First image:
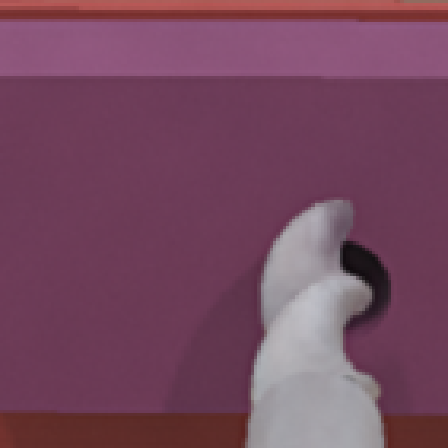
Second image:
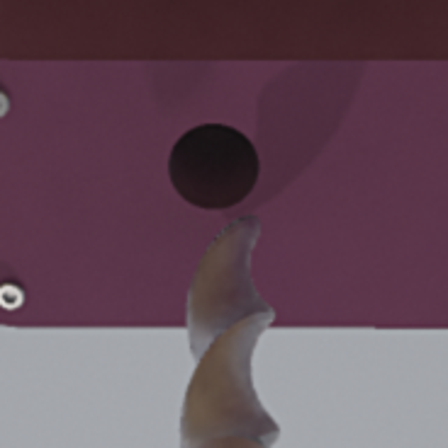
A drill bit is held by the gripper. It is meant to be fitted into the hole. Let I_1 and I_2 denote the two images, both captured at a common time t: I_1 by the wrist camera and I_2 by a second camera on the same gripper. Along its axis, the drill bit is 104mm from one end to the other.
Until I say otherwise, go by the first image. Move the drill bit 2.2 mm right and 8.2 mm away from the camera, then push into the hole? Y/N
Yes. It's already straight, so go ahead.
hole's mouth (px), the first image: [336, 292]
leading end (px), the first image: [316, 241]
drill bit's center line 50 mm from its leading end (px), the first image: [315, 400]
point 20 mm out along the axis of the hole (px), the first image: [338, 349]
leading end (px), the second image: [230, 245]
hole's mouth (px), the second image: [213, 167]
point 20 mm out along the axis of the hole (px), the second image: [211, 228]
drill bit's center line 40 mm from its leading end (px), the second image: [230, 394]
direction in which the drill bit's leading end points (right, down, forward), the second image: [0.01, -0.58, 0.81]
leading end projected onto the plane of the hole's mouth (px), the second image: [231, 222]
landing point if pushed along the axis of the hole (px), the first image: [316, 222]
